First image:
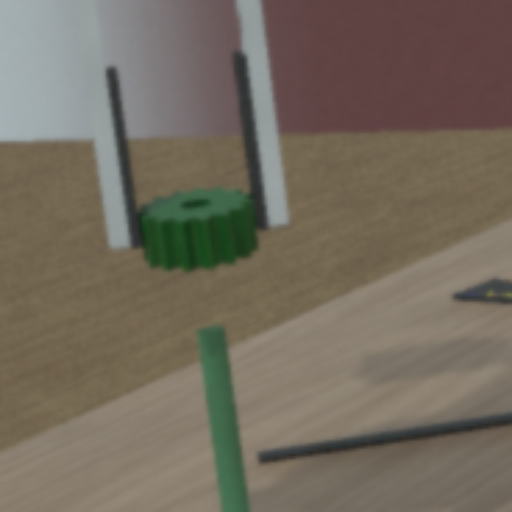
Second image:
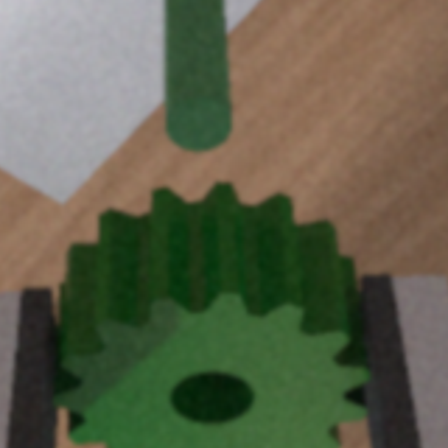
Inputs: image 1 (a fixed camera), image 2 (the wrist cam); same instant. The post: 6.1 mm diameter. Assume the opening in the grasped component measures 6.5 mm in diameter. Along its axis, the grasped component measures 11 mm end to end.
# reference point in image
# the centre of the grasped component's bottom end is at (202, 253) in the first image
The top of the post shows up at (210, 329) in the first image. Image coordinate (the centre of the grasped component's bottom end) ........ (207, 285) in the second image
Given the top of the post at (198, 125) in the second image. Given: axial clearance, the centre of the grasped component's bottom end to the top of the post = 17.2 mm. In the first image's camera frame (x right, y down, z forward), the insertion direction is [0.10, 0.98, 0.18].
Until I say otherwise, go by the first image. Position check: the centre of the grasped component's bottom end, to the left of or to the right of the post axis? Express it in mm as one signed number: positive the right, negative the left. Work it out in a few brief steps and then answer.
Leading end at (202, 253), post at (210, 329)
Gap along the axis ≈ 17.2 mm
Pushed straight on, it lands at (213, 332)
Its miss has a component of 1.7 px to the right
Scale that way ≈ 4.79 px/mm
Offset = 1.7 / 4.79 = 0.4 mm
Answer: 0.4
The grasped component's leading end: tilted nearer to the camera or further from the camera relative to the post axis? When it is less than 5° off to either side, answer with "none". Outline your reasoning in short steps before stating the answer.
If it were straight, the grasped component would be seen about 79° from end-on
It's seen about 72° from end-on
Its rear end leans 79 - 72 = 7° nearer to the camera, so its leading end points further from the camera
Answer: further
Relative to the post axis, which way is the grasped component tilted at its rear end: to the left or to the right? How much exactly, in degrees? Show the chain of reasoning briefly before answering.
Leading end at (202, 253)
10 mm back along its center line: (196, 208)
If it were straight, that would be at (195, 207)
The difference has a component of 0.2 px to the right
At about 4.86 px/mm, that's 0.2 / 4.86 = 0.0 mm
Its rear end leans asin(0.0 / 10) = 0° that way
Answer: 0°
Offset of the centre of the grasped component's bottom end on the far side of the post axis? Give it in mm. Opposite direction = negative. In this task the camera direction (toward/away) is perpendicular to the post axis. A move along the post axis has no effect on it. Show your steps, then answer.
The first image: leading end at (202, 253), post at (210, 329)
The second image: leading end at (207, 285), post at (198, 125)
Let g be the gap along the axis, d the offset away from the first image's camera, and s the offset to the right in the first image
s ≈ 0.4 mm
In the first image it looks 16.1 mm out along the axis: 0.98 g + 0.22 d = 16.1
In the second image it looks 12.9 mm out along the axis: 0.61 g - 0.79 d + 0.03 s = 12.9
Solving: g = 17.1 mm, d = -3.1 mm
Answer: -3.1
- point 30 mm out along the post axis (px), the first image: (191, 191)
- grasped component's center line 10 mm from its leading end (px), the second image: (211, 387)
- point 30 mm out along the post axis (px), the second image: (208, 377)
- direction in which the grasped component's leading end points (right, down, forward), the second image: [-0.02, -0.61, 0.80]
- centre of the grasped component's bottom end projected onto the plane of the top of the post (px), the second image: (202, 151)
